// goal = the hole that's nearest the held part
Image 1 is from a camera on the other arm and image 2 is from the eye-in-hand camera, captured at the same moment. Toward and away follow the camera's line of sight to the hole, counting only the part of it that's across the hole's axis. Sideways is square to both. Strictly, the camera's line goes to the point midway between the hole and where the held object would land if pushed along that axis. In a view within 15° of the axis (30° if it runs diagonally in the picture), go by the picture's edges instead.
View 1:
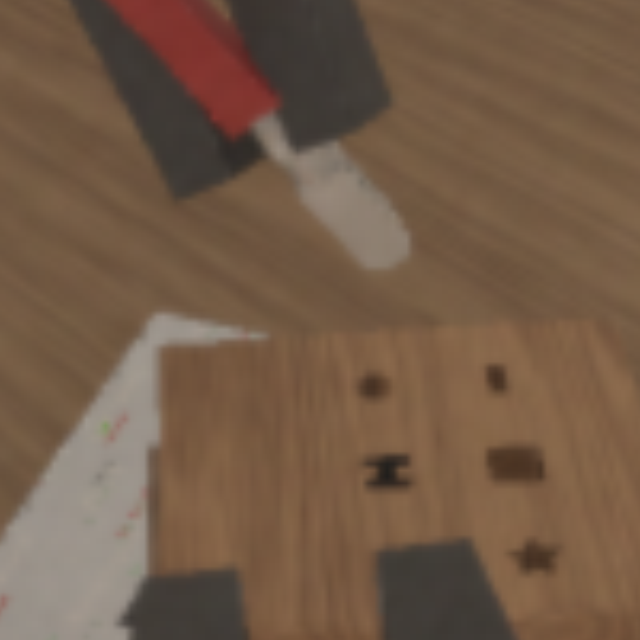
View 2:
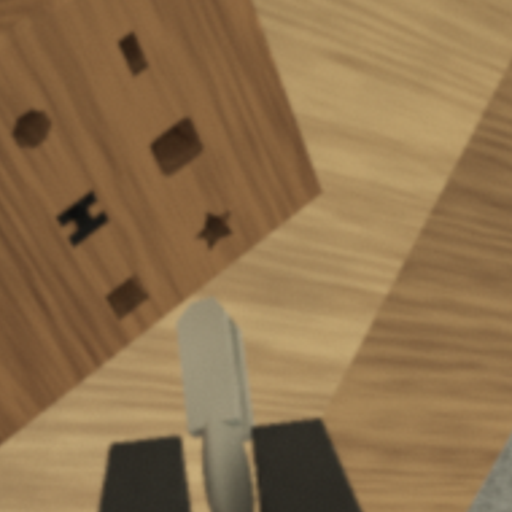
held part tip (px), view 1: (395, 254)
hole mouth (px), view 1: (387, 472)
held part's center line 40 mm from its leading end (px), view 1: (192, 36)
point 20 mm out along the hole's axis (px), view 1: (387, 345)
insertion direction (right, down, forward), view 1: [0.02, 0.73, 0.68]
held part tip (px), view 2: (206, 305)
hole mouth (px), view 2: (82, 219)
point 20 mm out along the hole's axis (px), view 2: (164, 293)
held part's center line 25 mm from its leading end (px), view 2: (230, 501)
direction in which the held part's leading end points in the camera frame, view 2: [-0.11, -0.85, 0.51]
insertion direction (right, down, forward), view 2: [-0.57, -0.52, 0.63]
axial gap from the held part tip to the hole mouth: 29.9 mm
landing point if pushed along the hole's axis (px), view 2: (78, 191)
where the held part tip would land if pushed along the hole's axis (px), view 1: (393, 449)
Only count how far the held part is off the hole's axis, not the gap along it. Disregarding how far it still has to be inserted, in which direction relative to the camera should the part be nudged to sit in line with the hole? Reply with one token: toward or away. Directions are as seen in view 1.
toward
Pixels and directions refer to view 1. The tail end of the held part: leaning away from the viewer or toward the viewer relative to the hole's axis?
toward
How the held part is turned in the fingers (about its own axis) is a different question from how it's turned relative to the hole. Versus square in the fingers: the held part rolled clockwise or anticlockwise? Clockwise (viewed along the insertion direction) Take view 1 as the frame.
anticlockwise
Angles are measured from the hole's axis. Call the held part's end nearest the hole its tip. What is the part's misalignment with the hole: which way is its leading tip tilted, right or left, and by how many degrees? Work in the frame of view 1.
Right, 31 degrees
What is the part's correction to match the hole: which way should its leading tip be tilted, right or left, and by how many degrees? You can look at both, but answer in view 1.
Left, 31 degrees
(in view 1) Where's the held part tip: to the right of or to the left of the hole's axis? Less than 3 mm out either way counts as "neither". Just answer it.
neither
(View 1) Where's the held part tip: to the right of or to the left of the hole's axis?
right
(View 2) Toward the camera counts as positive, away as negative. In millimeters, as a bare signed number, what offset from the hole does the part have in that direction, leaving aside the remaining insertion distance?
3.7
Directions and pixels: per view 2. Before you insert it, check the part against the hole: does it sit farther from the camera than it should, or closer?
Closer
